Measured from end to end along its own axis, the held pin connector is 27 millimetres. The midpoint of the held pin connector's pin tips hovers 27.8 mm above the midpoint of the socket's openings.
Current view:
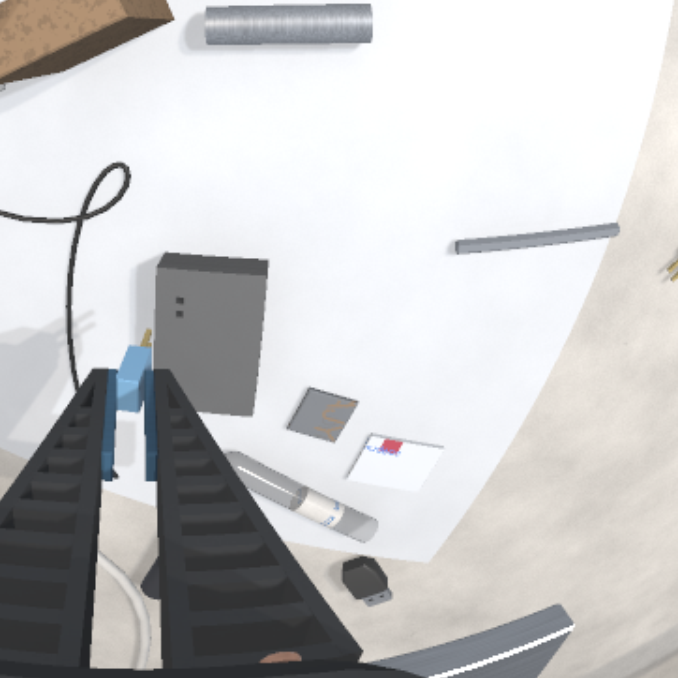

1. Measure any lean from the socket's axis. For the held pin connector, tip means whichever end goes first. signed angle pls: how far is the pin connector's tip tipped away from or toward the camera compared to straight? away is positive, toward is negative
-7°

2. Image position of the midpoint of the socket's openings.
(179, 308)

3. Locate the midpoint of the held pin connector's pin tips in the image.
(149, 338)

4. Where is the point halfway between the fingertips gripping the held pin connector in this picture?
(130, 382)

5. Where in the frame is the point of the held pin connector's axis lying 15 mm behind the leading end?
(137, 369)

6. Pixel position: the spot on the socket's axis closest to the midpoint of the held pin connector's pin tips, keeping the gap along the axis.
(162, 348)

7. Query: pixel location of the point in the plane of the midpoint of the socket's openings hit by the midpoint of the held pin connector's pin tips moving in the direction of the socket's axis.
(168, 298)

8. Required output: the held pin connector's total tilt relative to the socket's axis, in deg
7°
